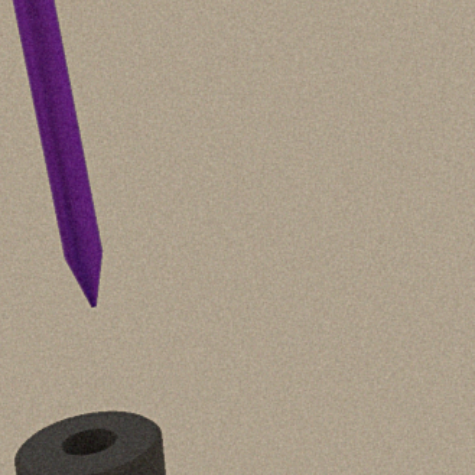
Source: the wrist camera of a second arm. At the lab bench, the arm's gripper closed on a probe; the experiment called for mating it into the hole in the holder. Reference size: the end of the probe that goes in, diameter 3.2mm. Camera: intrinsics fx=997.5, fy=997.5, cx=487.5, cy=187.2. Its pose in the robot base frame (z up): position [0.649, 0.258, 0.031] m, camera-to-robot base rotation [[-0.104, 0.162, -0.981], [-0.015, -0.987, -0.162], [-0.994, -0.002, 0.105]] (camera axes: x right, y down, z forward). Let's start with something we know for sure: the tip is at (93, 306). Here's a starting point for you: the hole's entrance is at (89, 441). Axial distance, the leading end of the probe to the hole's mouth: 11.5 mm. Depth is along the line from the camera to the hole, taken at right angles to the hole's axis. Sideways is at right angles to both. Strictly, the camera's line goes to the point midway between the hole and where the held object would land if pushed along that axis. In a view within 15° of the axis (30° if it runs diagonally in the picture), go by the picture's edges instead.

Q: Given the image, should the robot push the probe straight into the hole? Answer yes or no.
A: No. Tilt the probe's tail end 4° right and 5° to the near side, pivoting on its tip. Shift the probe 1.6 mm left and 2.4 mm to the near side. Then slide it straight in.
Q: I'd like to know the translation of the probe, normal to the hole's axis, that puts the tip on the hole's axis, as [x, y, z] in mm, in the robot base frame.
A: [2.9, -0.3, 0.2]
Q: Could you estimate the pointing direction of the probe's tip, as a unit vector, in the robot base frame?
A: [-0.06, -0.99, -0.08]
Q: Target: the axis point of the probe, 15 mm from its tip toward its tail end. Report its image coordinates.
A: (60, 137)
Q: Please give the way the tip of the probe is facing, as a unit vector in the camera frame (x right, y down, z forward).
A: [0.10, 0.97, 0.21]
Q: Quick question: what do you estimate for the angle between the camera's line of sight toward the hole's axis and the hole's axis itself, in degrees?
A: 63
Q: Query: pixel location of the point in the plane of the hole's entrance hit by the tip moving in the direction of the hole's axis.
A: (107, 425)
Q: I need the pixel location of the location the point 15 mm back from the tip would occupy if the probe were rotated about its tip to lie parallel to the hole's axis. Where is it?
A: (75, 138)
